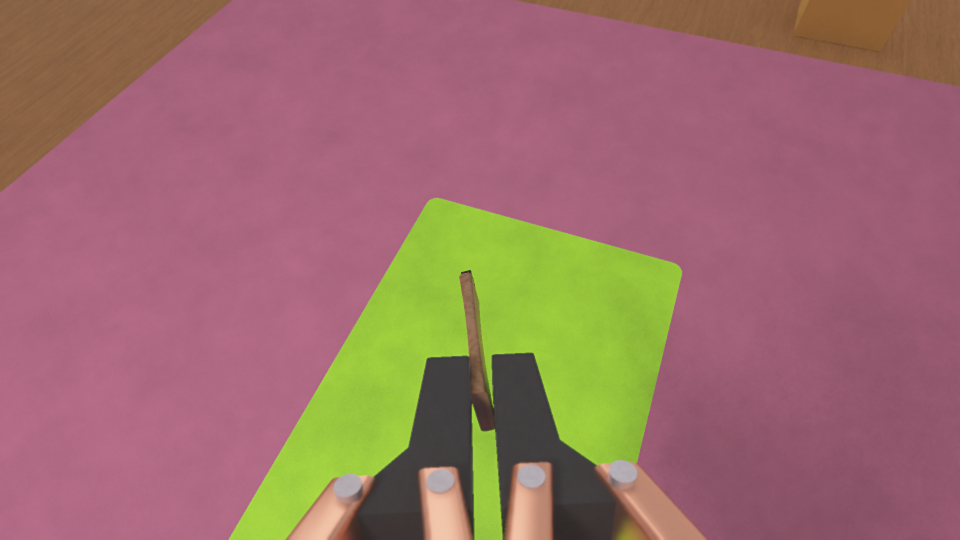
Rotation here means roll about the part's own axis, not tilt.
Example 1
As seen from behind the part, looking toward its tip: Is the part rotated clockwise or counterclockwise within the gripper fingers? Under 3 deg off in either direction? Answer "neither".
Counterclockwise
